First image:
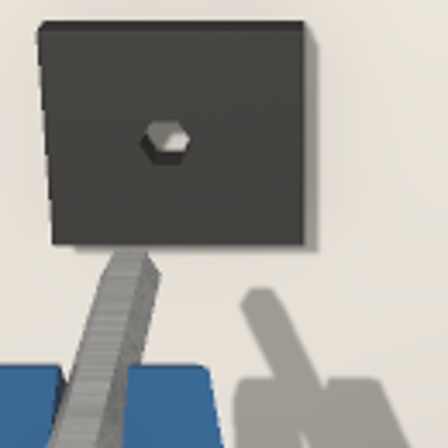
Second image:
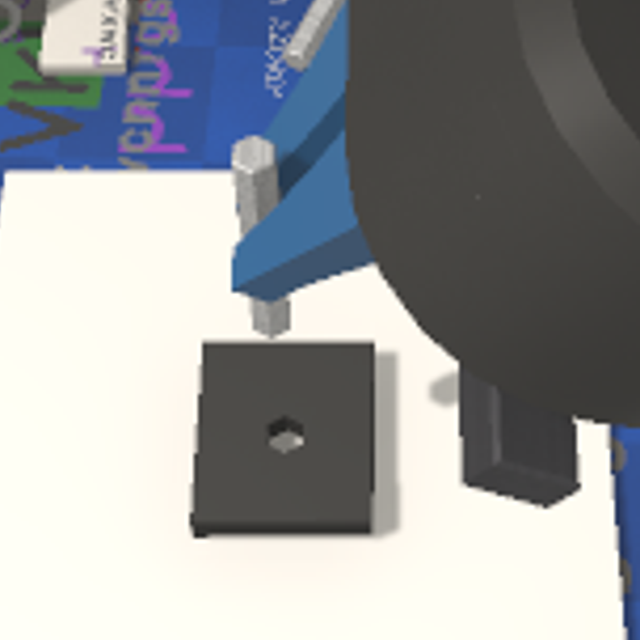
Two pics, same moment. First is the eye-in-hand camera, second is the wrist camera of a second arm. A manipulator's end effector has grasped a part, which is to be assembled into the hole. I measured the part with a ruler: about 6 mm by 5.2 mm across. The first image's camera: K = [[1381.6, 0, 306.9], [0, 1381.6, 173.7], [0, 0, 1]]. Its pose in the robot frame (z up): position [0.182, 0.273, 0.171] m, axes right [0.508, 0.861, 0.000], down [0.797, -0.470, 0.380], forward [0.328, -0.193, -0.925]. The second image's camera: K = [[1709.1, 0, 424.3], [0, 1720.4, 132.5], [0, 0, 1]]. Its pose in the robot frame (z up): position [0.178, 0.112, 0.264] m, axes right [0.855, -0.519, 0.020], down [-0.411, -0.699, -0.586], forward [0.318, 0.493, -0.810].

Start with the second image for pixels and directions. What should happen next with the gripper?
It's lined up and straight, so slide it straight in.
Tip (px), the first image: (131, 272)
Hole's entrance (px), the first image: (165, 143)
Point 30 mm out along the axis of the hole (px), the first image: (138, 247)
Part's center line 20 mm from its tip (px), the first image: (104, 375)
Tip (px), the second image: (272, 322)
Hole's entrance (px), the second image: (284, 434)
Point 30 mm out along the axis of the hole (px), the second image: (275, 343)
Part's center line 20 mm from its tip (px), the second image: (263, 248)
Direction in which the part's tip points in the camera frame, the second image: [-0.02, 0.58, 0.81]
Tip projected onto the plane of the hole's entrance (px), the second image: (283, 433)
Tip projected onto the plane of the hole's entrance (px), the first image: (165, 142)

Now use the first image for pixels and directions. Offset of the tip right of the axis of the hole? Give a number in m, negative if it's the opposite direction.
0.0000
